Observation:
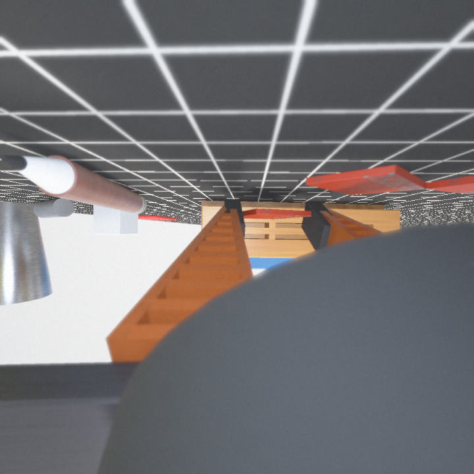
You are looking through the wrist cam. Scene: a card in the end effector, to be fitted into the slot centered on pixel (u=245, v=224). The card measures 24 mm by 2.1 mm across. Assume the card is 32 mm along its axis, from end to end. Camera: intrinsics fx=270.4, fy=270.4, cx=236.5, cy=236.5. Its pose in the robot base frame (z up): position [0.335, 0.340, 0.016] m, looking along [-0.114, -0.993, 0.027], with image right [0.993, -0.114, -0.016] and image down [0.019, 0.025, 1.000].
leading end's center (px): [252, 216]
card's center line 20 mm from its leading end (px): [270, 214]
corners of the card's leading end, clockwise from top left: [228, 213], [273, 215], [273, 219], [228, 217]
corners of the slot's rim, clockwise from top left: [221, 221], [269, 222], [269, 227], [220, 227]
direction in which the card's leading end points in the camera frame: [-0.35, -0.02, 0.94]
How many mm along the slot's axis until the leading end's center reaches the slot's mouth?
Can't tell exactly when looking along the axis: roughly 0 to 14 mm. A look from the side would settle it.
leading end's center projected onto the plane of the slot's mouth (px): [250, 217]
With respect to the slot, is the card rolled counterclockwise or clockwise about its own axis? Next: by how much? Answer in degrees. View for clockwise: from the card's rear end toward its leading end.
0.0°
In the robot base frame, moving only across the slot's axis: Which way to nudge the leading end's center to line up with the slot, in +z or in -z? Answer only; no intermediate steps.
+z
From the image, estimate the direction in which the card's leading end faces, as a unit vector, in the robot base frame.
[-0.45, -0.89, 0.01]
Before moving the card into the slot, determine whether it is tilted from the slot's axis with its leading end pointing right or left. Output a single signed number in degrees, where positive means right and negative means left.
-15.7
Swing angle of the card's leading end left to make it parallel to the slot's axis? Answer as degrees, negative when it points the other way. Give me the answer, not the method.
-15.7
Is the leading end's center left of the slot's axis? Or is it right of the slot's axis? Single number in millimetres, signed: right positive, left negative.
3
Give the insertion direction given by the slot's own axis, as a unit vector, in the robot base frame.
[-0.19, -0.98, 0.00]
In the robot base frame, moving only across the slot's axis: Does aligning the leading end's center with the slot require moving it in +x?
no
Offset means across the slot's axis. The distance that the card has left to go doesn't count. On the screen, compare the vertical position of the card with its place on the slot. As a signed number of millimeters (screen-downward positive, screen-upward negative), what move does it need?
+4 mm
